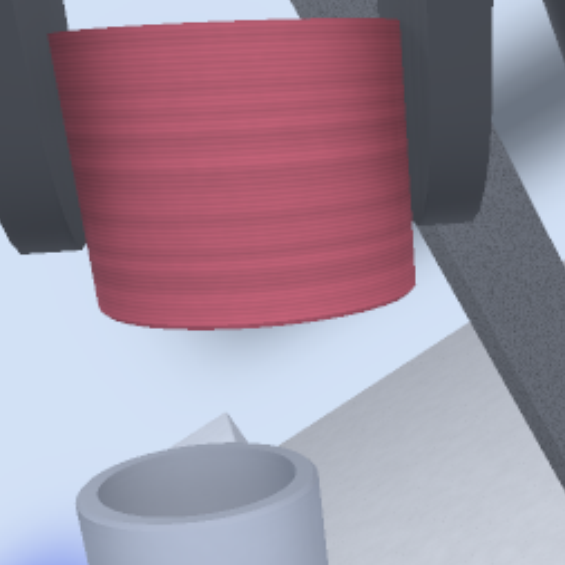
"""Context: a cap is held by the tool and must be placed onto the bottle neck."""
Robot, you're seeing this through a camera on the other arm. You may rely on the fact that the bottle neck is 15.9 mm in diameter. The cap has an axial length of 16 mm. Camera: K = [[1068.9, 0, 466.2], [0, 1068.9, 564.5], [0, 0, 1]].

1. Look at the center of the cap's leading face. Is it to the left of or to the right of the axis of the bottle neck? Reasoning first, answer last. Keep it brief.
Leading end at [261, 295], bottle neck at [198, 479]
Gap along the axis ≈ 11.3 mm
Pushed straight on, it lands at [281, 458]
Its miss has a component of 84.9 px to the right
Scale that way ≈ 14.88 px/mm
Offset = 84.9 / 14.88 = 5.7 mm
Answer: Right
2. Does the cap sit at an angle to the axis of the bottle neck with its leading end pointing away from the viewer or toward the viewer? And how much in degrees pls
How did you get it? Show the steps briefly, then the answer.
Leading end at [261, 295]
10 mm back along its center line: [241, 130]
If it were straight, that would be at [241, 130]
The difference has a component of 0.0 px toward the viewer
At about 1.07 px/mm, that's 0.0 / 1.07 = 0.0 mm
Its rear end leans asin(0.0 / 10) = 0° that way
Answer: 0°
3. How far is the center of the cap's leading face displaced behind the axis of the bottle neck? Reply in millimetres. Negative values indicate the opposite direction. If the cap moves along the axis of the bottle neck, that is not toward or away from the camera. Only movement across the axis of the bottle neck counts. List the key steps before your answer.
Leading end at [261, 295], bottle neck at [198, 479]
Gap along the axis ≈ 11.3 mm
Pushed straight on, it lands at [281, 458]
Its miss has a component of 11.7 px away from the viewer
Scale that way ≈ 4.81 px/mm
Offset = 11.7 / 4.81 = 2.4 mm
Answer: 2.4
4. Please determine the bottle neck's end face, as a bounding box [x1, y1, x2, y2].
[74, 441, 317, 526]
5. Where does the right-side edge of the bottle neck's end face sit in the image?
[316, 465]
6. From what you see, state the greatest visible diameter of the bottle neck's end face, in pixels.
245
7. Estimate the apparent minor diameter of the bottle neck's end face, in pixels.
80
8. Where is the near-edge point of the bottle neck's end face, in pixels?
[199, 523]
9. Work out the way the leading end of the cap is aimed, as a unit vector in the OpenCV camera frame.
[0.04, 0.90, 0.43]
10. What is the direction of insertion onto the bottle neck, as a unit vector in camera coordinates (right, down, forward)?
[0.04, 0.90, 0.43]
